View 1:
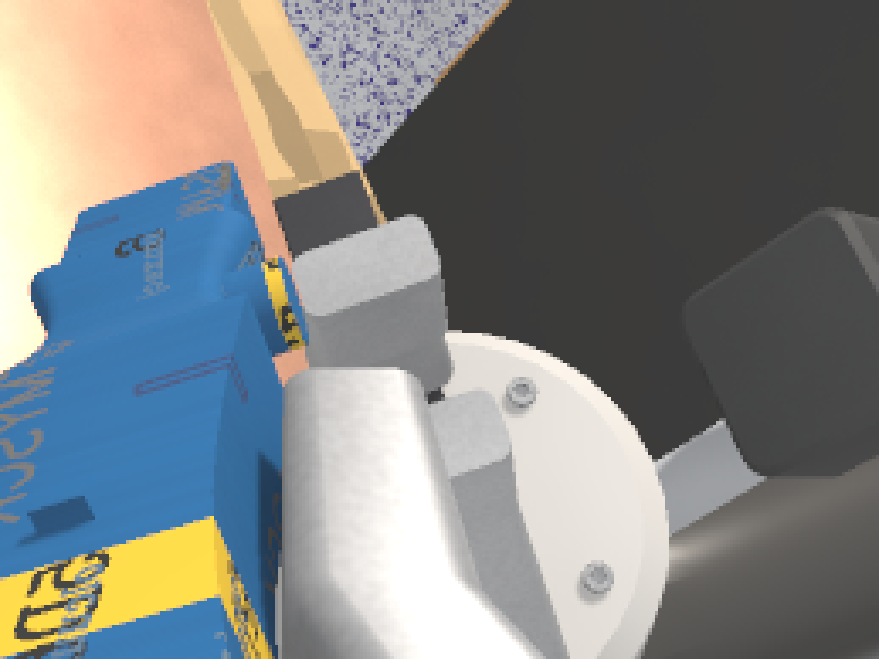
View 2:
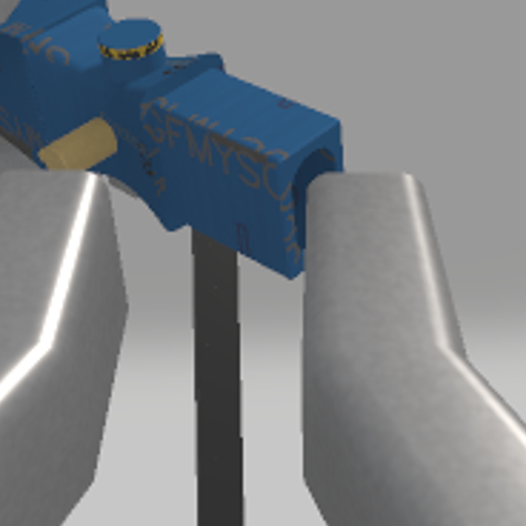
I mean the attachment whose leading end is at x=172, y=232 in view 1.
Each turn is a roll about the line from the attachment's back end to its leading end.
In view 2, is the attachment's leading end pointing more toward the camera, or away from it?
Toward

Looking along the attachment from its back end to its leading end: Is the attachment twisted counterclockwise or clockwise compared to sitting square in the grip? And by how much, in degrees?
Counterclockwise, 20°

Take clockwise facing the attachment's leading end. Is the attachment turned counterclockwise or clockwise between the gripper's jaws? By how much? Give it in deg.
Clockwise, 20°

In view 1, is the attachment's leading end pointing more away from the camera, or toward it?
Away
